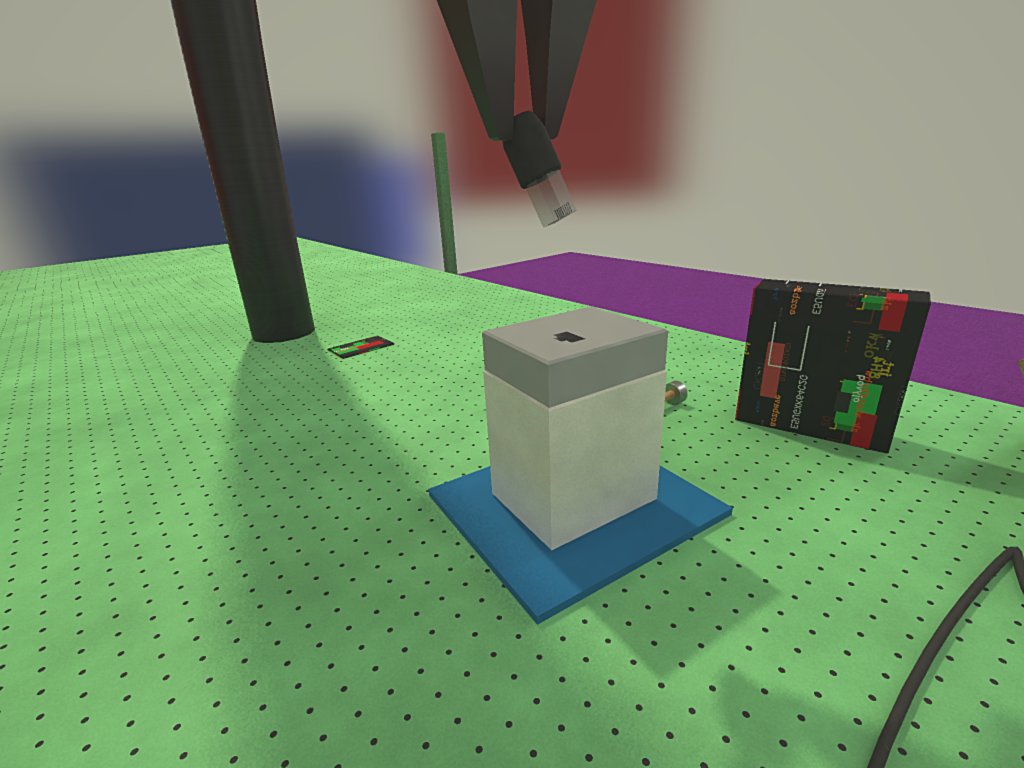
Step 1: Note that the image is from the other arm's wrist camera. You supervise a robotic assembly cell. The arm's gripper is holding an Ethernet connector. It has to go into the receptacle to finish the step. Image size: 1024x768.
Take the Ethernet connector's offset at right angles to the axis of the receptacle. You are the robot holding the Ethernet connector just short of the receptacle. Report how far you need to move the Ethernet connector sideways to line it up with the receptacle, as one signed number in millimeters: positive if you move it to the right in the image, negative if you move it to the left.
+3 mm
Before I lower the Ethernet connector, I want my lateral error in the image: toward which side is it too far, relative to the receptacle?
The left.
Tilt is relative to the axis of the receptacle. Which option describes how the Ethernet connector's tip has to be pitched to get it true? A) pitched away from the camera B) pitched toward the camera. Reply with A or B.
A
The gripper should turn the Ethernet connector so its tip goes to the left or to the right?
So the tip goes to the left.
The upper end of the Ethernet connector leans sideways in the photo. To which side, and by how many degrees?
Left, 24°
